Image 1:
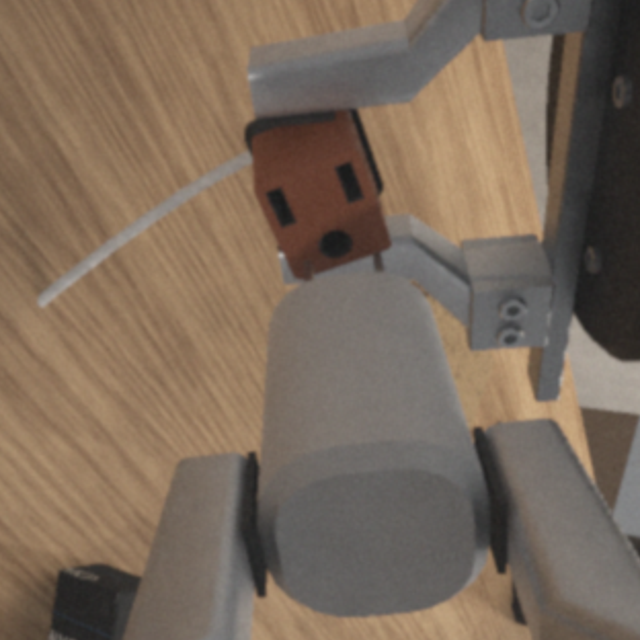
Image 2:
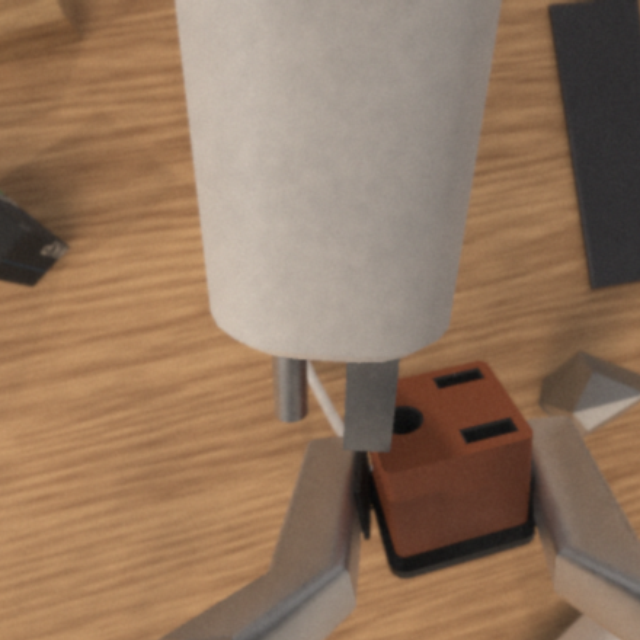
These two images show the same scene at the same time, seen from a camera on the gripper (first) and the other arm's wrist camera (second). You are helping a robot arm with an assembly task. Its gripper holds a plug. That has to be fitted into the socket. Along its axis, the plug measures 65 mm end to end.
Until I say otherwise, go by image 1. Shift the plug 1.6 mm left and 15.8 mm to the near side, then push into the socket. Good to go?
Not yet. Swing the plug's rear end 10.5° to the far side, pivoting on its tip. Twist it 13.2° counterclockwise, as seen from its rear end. Then make that move, and guide it straight in.
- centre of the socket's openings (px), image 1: (324, 218)
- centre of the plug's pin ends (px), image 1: (346, 294)
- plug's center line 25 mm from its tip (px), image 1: (355, 366)
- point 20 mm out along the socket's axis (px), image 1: (336, 286)
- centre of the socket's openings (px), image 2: (440, 410)
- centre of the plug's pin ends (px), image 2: (332, 416)
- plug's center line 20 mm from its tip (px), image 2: (335, 293)
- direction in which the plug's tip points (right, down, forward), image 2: [-0.09, 0.83, 0.55]
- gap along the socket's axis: 2.5 mm
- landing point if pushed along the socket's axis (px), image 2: (335, 429)
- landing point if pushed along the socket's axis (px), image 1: (345, 286)

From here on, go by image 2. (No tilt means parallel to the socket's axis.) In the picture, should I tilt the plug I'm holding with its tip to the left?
No

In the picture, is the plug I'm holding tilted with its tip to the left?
Yes

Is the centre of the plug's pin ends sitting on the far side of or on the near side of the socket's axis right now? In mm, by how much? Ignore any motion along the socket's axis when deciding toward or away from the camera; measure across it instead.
near side, 0.8 mm

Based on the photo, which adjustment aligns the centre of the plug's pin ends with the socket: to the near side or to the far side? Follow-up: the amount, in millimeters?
far side, 0.8 mm
